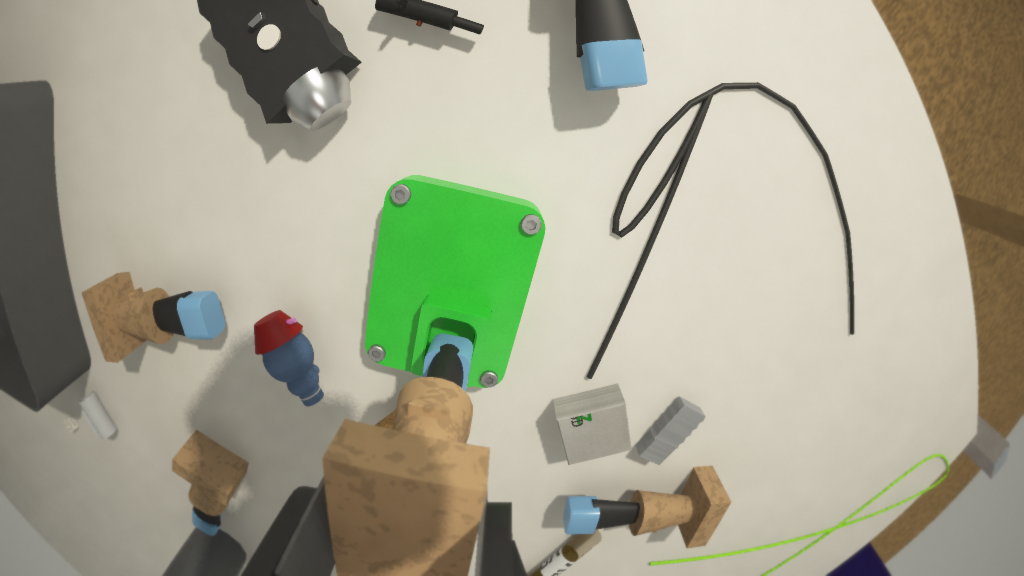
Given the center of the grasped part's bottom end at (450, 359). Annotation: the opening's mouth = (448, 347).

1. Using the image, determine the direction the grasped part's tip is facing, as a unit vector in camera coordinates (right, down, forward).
[0.00, -0.29, 0.96]
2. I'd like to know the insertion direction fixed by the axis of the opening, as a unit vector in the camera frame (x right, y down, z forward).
[-0.01, -0.36, 0.93]
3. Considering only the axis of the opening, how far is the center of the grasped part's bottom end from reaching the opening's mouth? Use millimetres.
0.8 mm
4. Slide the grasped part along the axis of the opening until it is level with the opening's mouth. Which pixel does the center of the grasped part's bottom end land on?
(451, 358)
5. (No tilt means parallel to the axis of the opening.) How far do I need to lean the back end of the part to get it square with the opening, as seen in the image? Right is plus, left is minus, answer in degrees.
2°
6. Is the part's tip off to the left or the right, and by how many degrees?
The right, 2°
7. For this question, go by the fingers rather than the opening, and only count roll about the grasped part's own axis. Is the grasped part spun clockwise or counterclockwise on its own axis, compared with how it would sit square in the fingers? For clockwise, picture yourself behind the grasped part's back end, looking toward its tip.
Clockwise
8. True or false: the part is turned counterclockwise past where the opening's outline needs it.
True
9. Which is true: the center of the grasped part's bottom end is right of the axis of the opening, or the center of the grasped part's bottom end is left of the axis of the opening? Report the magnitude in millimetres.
Right, 1.6 mm
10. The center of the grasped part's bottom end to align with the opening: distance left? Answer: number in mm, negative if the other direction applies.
1.6
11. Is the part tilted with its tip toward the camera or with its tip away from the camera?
It's tilted 4° with its tip away from the camera.
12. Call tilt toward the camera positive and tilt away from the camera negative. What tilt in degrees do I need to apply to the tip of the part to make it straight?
+4°
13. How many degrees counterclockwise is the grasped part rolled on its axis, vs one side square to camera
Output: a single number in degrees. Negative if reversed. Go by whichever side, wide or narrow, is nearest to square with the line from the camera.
7
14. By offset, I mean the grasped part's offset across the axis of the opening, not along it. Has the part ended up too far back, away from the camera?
Yes
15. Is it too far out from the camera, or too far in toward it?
Too far out from the camera, 3.9 mm.
